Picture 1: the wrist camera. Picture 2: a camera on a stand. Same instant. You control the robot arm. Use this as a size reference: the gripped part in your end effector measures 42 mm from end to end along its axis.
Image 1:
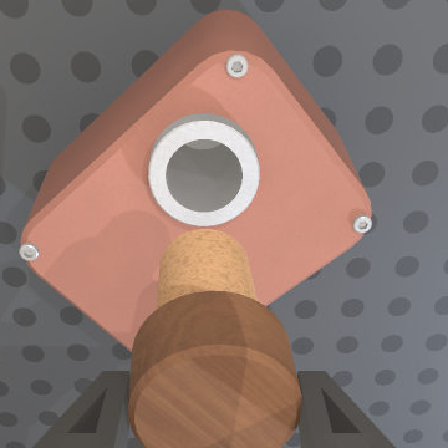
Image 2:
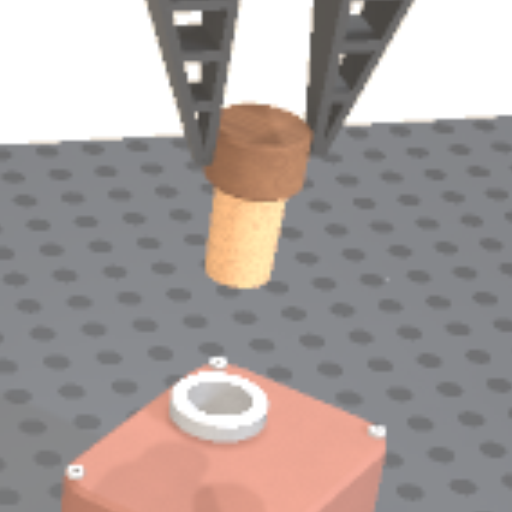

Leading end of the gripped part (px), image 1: [204, 268]
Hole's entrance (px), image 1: [204, 177]
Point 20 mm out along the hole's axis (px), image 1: [205, 214]
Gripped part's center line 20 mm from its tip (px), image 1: [209, 328]
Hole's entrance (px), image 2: [219, 398]
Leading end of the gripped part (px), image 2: [237, 271]
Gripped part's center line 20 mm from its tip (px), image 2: [248, 203]
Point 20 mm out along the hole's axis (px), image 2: [228, 336]
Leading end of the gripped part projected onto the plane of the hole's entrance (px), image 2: [219, 401]
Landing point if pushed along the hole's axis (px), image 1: [202, 181]
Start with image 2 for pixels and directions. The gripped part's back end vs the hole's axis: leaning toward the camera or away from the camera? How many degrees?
Away, 0.7°
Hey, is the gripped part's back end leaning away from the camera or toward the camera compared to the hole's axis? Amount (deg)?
Away, 0.7°
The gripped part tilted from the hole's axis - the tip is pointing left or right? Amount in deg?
Left, 1.5°
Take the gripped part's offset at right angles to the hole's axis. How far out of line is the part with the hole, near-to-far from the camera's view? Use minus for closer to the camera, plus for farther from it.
-1.3 mm
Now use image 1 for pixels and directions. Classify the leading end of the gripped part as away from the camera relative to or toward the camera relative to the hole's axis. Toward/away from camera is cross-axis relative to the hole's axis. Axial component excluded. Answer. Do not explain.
Away
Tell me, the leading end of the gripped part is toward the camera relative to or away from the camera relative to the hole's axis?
Away
